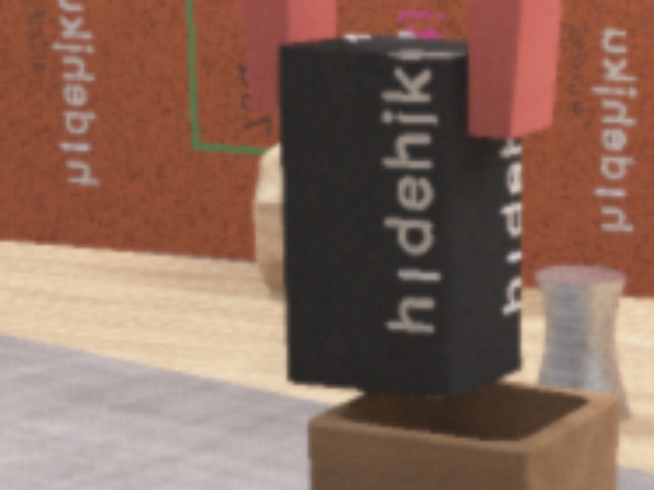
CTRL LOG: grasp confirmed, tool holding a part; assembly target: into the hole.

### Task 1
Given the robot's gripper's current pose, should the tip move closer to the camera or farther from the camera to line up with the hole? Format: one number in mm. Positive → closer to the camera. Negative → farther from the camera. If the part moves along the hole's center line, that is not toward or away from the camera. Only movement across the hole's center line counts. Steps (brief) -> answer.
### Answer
Tip at (406, 375), hole at (467, 407)
Gap along the axis ≈ 2.3 mm
Pushed straight in, it lands at (406, 390)
Its miss has a component of 17.3 px farther from the camera
Scale that way ≈ 1.81 px/mm
Offset = 17.3 / 1.81 = 9.6 mm
Final answer: 9.6
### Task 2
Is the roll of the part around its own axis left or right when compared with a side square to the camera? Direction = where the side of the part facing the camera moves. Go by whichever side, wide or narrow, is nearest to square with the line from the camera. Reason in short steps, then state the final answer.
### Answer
Across its tip, its midline runs from (323, 366) to (490, 383)
Square to the camera, that would run from (311, 375) to (500, 375)
So it's rolled about 28° left
Final answer: left
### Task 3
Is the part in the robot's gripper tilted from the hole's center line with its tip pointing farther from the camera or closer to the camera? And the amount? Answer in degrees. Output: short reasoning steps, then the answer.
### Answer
If it were straight, the part would be seen about 75° from end-on
It's seen about 79° from end-on
Its upper end leans 79 - 75 = 4° farther from the camera, so its tip points closer to the camera
Final answer: closer, 4°
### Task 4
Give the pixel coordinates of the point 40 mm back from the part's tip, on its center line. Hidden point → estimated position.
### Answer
(401, 95)
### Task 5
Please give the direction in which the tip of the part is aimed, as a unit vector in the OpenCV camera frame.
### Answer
[-0.04, 0.96, 0.28]
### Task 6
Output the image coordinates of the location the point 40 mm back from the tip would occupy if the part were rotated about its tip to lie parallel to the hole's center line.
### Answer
(403, 97)
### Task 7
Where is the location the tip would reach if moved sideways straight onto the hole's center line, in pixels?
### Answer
(466, 392)
